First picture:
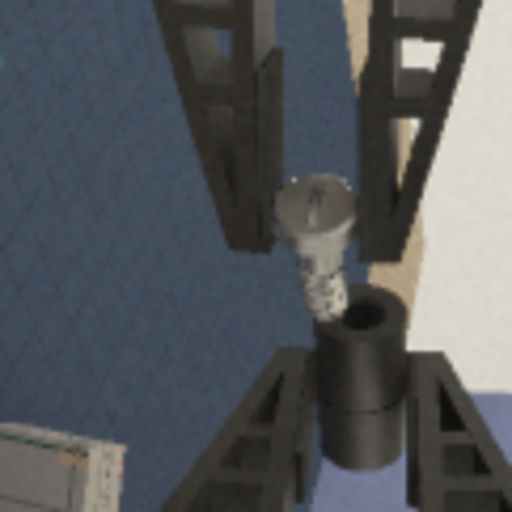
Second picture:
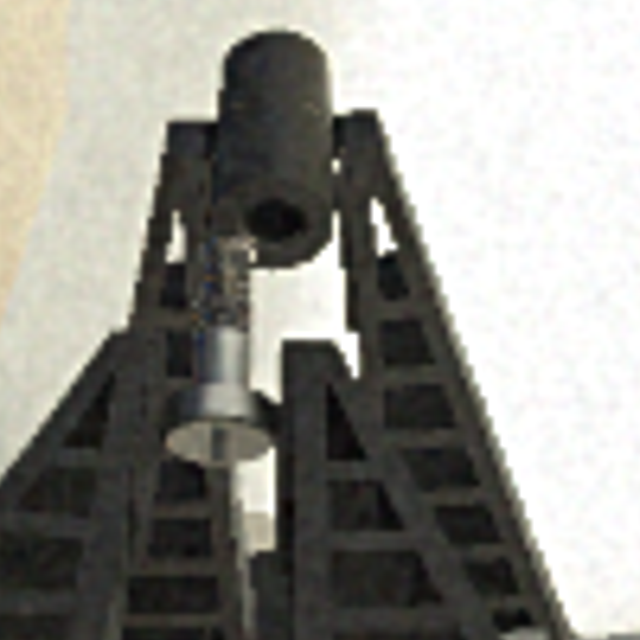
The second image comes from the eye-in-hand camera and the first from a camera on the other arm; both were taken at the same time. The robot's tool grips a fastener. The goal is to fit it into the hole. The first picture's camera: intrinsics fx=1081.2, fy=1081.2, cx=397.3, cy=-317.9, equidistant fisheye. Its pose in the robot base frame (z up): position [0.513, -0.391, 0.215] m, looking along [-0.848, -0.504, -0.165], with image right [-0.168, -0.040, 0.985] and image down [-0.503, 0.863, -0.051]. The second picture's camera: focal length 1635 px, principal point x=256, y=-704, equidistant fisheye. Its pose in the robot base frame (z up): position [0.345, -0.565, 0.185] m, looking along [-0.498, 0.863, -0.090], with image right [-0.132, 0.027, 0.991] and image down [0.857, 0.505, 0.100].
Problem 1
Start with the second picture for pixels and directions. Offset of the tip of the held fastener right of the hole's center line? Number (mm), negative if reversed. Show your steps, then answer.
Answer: Leading end at x=227, y=252, hole at x=272, y=226
Gap along the axis ≈ 2.6 mm
Pushed straight in, it lands at x=228, y=237
Its miss has a component of 44.0 px left
Scale that way ≈ 9.36 px/mm
Offset = 44.0 / 9.36 = 4.7 mm
So: -4.7
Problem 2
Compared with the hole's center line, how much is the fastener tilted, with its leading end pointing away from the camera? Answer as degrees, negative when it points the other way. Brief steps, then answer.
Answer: If it were straight, the fastener would be seen about 42° from end-on
It's seen about 57° from end-on
Its tail end leans 57 - 42 = 15° away from the camera, so its leading end points toward the camera
So: -15
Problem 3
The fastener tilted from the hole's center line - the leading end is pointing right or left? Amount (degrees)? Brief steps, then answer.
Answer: Leading end at x=227, y=252
20 mm back along its center line: x=220, y=410
If it were straight, that would be at x=219, y=381
The difference has a component of 2.0 px right
At about 10.32 px/mm, that's 2.0 / 10.32 = 0.2 mm
Its tail end leans asin(0.2 / 20) = 1° that way, so its leading end points left
So: Left, 1 deg
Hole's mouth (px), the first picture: x=360, y=312
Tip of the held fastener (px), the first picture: x=325, y=304
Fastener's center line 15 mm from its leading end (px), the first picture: x=319, y=244
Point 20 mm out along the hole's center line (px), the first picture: x=358, y=205
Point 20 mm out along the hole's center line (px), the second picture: x=269, y=352
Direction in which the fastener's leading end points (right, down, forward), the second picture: [0.02, -0.40, 0.92]
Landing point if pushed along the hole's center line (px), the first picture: x=325, y=317
